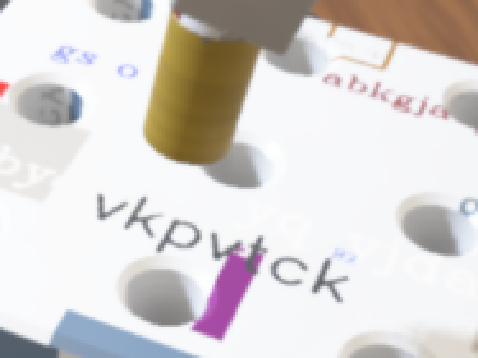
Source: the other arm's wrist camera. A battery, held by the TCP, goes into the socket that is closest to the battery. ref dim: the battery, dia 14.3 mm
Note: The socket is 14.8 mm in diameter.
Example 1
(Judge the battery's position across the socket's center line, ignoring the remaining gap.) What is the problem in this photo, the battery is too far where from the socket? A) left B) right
A
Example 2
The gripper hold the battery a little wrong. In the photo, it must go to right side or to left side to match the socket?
Right side
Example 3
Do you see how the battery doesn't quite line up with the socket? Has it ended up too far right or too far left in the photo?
It's ended up too far left.
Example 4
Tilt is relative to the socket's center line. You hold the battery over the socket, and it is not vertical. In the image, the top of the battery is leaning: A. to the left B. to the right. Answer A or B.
B
